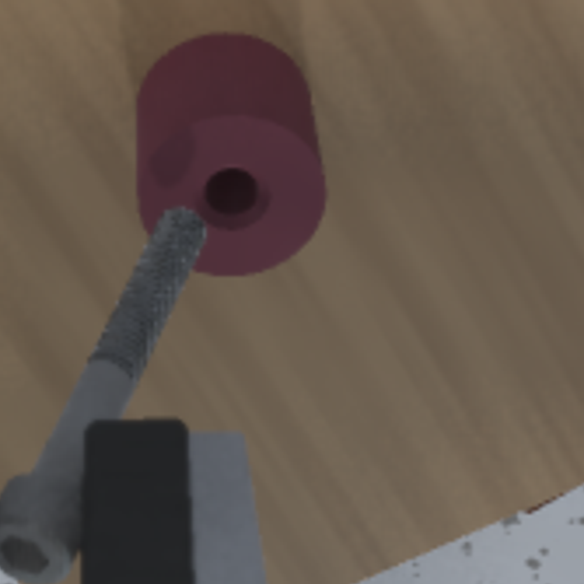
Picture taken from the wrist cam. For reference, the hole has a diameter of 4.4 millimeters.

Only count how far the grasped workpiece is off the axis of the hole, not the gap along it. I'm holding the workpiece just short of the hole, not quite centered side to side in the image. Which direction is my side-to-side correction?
Rightward.
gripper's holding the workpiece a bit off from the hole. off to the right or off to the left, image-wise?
to the left
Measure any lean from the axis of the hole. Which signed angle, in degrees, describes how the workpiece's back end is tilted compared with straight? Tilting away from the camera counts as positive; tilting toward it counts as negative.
+6°
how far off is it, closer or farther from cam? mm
farther, 0.8 mm
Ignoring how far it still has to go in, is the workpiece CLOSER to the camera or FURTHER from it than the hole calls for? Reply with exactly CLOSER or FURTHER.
FURTHER
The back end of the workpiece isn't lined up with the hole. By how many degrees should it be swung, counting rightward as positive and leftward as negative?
+20°
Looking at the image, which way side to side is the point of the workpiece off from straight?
Right
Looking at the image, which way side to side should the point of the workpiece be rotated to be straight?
Left
